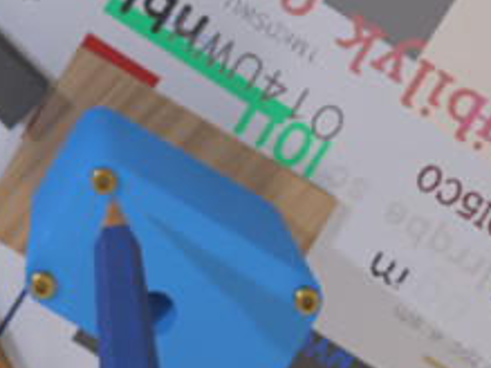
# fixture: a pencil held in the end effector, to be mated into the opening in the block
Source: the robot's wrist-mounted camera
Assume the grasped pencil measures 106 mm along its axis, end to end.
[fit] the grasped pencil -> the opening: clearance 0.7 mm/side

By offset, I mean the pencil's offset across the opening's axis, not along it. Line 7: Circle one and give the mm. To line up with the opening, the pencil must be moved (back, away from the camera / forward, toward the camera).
Back, away from the camera, 34.4 mm

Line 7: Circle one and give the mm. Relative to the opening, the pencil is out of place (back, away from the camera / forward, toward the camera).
Forward, toward the camera, 34.4 mm

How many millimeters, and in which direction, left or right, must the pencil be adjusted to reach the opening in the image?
6.1 mm, right
